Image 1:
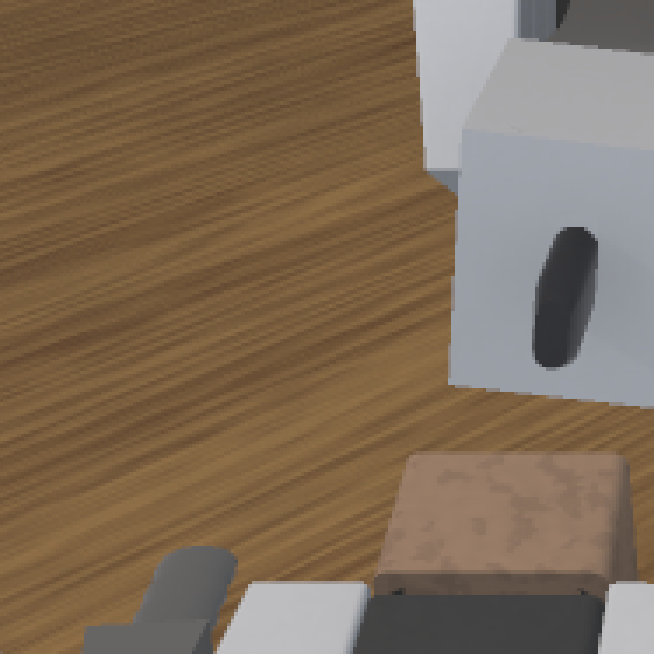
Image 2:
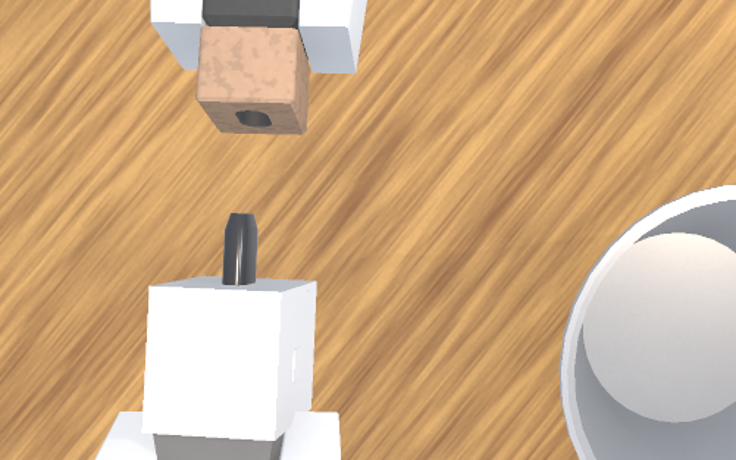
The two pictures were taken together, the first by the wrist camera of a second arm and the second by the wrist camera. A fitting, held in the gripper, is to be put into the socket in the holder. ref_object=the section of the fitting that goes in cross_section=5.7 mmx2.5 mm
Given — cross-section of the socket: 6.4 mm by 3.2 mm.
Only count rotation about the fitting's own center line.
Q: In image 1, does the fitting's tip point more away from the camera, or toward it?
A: toward

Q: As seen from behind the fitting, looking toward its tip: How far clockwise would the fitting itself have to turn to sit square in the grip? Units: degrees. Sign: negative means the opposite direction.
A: 7
